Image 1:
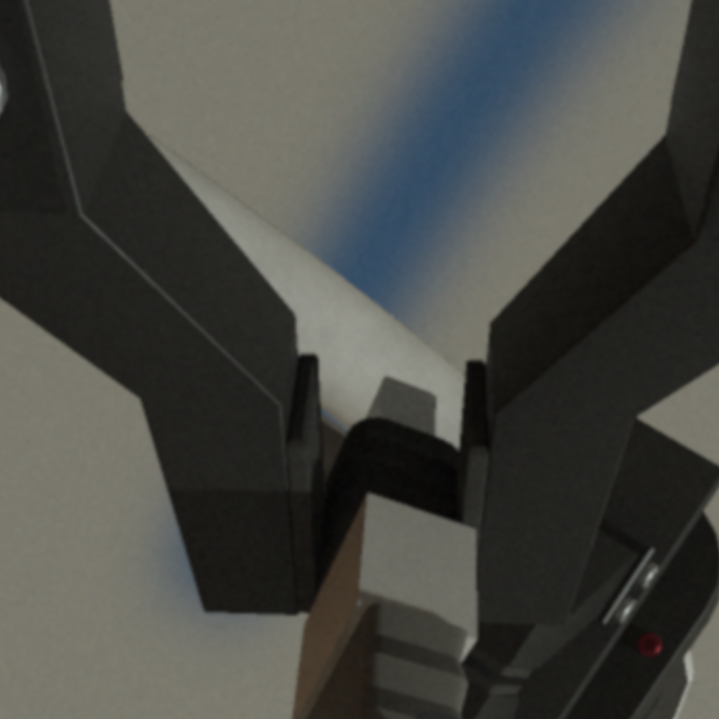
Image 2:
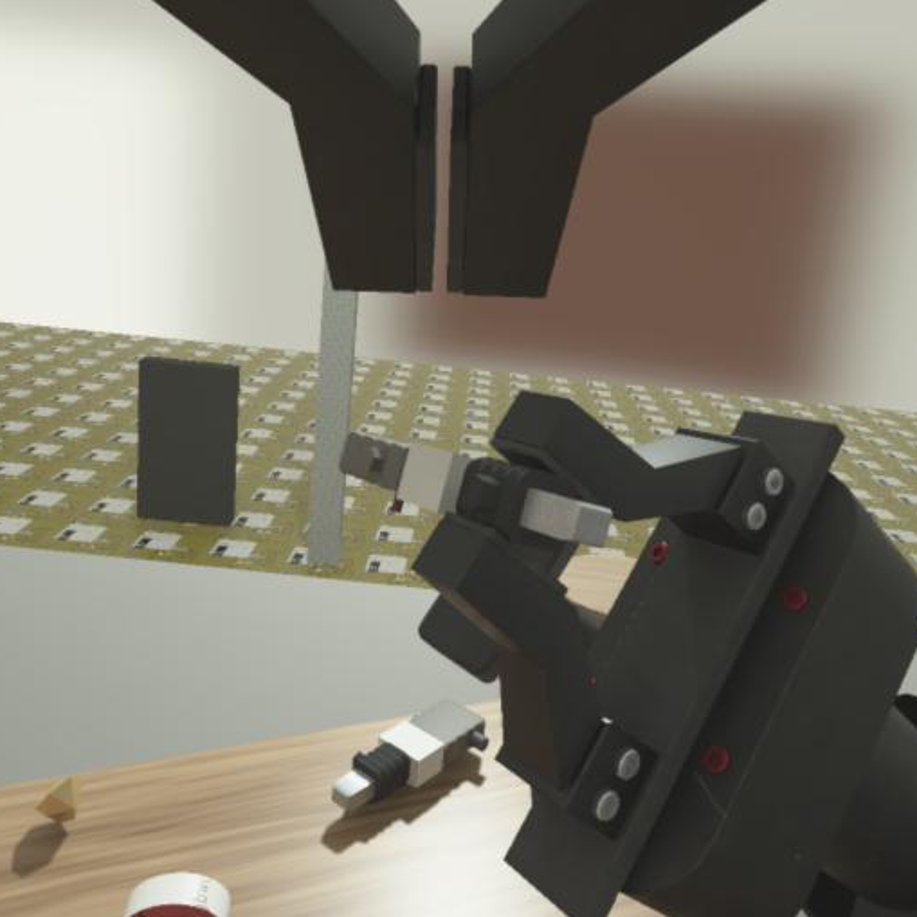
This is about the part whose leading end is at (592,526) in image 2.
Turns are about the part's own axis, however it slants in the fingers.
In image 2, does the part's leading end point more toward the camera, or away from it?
toward

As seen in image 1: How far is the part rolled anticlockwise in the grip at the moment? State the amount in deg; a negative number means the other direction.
-20
